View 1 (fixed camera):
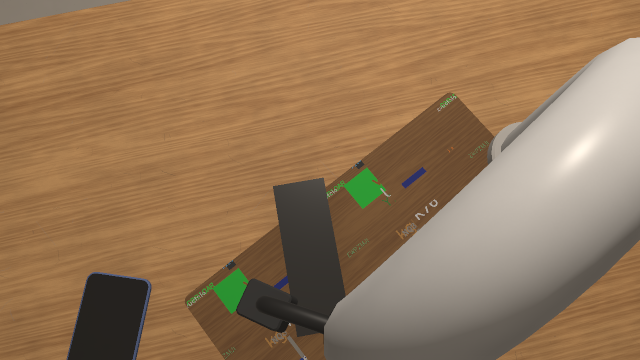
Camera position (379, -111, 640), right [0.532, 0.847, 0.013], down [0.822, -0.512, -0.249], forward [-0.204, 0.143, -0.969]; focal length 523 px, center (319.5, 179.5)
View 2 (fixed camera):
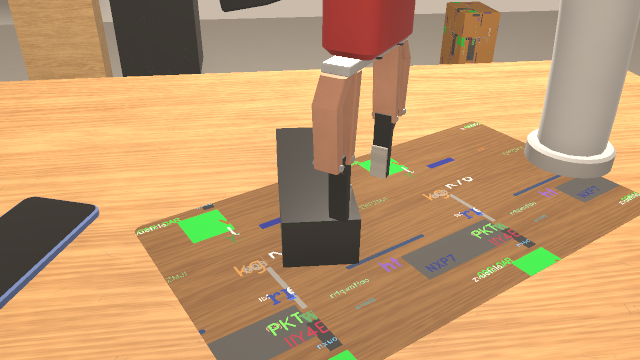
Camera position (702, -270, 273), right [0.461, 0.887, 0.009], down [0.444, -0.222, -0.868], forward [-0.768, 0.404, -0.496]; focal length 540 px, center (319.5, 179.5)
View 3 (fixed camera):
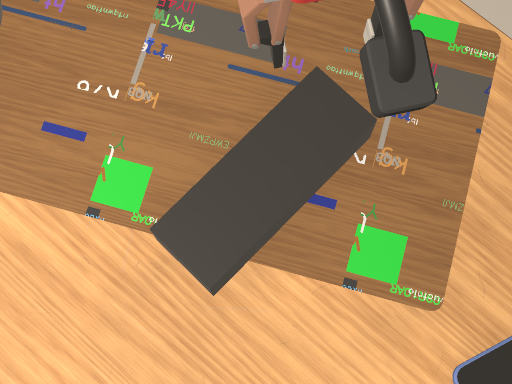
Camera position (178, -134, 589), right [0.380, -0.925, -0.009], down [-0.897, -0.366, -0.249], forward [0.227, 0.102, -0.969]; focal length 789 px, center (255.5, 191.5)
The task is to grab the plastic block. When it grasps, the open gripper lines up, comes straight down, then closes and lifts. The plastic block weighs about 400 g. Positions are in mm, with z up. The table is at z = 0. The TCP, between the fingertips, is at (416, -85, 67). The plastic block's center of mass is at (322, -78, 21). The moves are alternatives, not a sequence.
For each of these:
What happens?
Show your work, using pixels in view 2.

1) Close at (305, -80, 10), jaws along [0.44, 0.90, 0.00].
Open fingertips: (271, 190) and (333, 189)
Their height above the table: 10 mm
Way in: a finger hits the plastic block at (335, 157).
Answer: A finger hits the plastic block on the way in.

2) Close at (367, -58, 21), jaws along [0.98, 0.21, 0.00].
Open fingertips: (333, 193) and (380, 221)
Their height above the table: 21 mm
Way in: a finger hits the plastic block at (327, 173).
Answer: A finger hits the plastic block on the way in.
